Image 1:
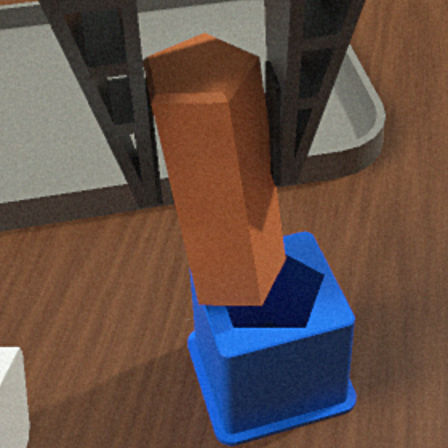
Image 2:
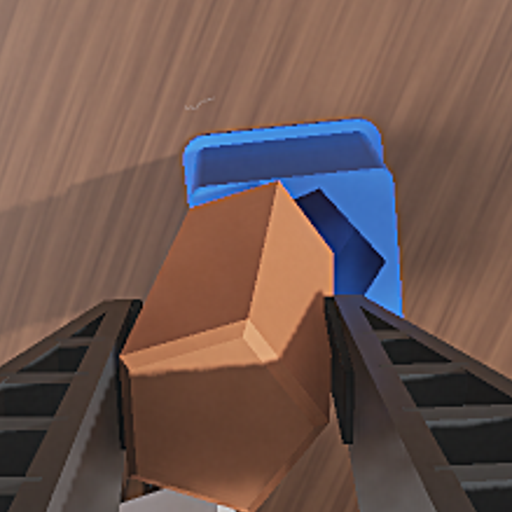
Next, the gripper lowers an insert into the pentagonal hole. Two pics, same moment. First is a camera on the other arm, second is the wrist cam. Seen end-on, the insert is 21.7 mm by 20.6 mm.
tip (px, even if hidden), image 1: [235, 274]
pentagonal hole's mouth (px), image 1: [269, 288]
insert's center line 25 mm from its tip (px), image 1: [220, 194]
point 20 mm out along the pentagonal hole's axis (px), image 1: [269, 224]
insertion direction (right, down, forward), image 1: [0.02, 0.78, 0.62]
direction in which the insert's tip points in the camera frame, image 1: [0.12, 0.76, 0.64]
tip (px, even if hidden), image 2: [255, 250]
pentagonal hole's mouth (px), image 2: [300, 270]
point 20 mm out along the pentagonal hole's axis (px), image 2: [309, 318]
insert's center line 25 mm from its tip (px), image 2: [240, 310]
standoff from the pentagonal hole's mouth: 1.9 mm
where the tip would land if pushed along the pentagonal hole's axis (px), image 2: [255, 246]
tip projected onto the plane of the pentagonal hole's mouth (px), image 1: [235, 280]

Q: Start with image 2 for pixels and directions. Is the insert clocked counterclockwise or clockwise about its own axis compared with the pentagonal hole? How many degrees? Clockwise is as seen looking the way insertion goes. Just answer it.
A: 5° clockwise

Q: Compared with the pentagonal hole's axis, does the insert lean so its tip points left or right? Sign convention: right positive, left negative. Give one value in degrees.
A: +6

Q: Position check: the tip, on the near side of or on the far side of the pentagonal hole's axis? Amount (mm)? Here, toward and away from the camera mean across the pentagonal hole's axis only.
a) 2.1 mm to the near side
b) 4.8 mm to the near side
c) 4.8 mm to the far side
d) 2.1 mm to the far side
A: b

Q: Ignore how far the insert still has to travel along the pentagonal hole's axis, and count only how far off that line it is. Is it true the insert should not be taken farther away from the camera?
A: No

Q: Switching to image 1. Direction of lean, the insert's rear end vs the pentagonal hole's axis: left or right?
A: left

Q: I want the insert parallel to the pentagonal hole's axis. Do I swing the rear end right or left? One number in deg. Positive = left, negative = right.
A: -6
